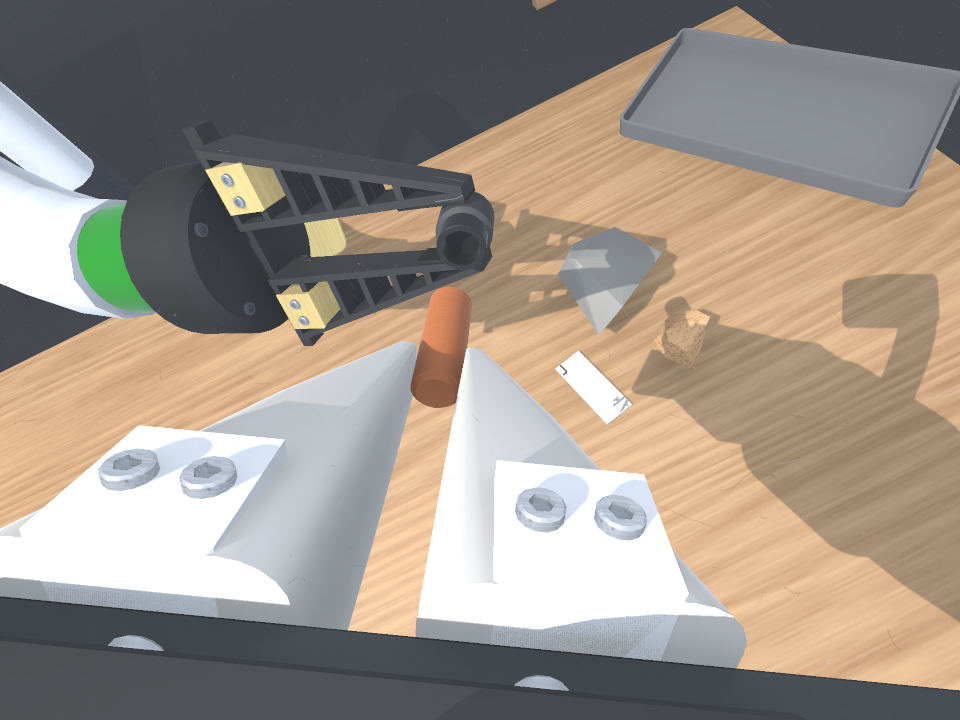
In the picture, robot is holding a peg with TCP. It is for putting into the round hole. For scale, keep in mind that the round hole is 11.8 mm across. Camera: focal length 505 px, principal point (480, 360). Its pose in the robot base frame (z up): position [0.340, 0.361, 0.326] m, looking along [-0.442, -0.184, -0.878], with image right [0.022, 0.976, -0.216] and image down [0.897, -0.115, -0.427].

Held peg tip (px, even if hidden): (451, 301)
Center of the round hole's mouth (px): (461, 248)
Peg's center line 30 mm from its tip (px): (438, 376)
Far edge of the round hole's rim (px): (458, 264)
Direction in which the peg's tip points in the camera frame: [0.06, -0.65, 0.75]
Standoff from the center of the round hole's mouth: 26.3 mm
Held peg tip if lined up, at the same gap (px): (452, 295)
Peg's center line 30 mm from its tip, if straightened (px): (437, 376)
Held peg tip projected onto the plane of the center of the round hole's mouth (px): (460, 254)
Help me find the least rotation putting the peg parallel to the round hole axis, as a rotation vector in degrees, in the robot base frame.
[0, 0, -1]
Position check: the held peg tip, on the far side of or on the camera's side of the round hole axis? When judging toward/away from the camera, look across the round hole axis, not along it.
Far side
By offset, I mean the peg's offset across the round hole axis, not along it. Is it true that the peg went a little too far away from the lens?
Yes
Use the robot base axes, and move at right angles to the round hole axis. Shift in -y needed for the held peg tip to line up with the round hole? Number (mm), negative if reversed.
-0.7
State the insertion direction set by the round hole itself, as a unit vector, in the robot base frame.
[-0.92, 0.00, -0.40]
